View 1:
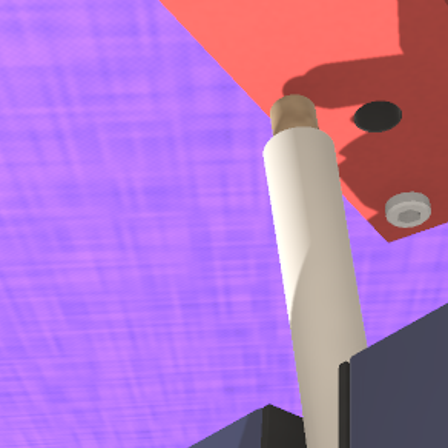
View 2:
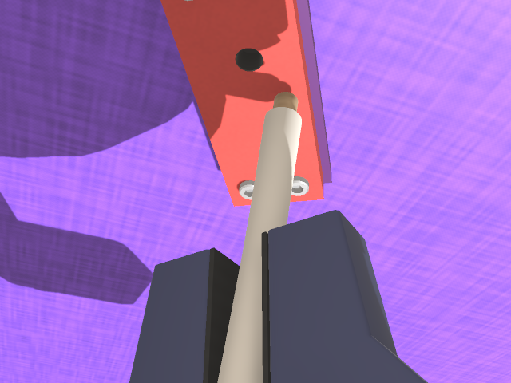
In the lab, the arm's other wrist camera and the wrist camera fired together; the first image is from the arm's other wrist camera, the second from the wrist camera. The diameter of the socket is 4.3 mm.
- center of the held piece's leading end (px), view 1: (292, 110)
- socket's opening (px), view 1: (377, 117)
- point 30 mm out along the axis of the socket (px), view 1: (415, 419)
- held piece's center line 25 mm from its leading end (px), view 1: (331, 356)
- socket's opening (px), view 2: (249, 60)
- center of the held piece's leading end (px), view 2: (286, 100)
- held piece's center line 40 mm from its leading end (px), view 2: (252, 323)
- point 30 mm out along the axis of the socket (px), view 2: (233, 203)
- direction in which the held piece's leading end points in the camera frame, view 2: [0.14, -0.78, 0.60]
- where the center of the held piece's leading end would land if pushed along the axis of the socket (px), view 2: (286, 92)
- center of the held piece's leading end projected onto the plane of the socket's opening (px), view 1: (291, 91)
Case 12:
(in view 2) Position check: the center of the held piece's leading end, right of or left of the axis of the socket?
right
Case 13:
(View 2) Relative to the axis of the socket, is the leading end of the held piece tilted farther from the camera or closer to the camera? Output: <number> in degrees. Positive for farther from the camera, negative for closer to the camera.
-3
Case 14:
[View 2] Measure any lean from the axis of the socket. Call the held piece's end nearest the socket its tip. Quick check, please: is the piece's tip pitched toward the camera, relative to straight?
Yes
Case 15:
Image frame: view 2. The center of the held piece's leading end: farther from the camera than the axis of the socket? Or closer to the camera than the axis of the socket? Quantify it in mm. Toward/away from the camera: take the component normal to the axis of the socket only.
farther, 6 mm
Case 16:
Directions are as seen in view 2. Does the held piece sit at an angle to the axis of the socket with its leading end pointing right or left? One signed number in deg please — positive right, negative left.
4
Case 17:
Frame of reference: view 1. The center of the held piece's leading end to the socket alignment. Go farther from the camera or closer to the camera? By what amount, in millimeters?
farther, 5 mm
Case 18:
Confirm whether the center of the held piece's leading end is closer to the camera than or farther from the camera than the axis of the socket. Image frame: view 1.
closer
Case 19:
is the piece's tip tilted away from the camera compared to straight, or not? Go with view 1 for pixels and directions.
yes
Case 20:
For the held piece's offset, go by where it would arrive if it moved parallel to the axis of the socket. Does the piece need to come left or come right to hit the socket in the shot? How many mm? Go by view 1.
Right, 8 mm
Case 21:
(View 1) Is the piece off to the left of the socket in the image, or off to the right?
It's off to the left.
